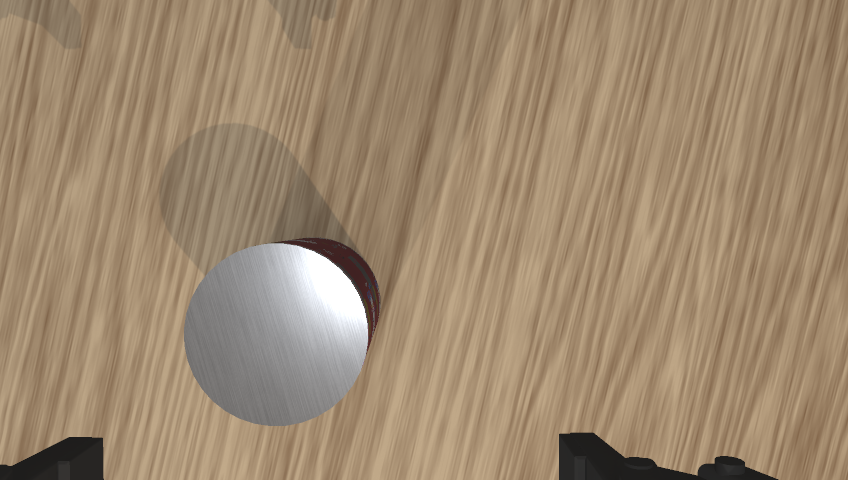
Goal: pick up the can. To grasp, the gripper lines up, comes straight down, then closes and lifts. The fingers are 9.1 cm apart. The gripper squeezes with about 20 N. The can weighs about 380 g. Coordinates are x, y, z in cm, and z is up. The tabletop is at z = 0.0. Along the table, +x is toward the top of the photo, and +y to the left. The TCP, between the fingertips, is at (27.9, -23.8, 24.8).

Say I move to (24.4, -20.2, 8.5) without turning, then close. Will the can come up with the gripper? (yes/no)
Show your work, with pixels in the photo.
Open fingertips: (190, 416) and (397, 415)
Their height above the table: 8.5 cm
Way in: clear.
The fingers overlap it by 2.5 cm from their tips.
They meet a corner or a slope.
That's too steep for friction to hold.
Answer: no

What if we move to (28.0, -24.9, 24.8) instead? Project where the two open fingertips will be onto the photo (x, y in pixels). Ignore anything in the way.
(157, 467) and (610, 463)

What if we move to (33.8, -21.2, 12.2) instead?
(182, 198) and (420, 197)
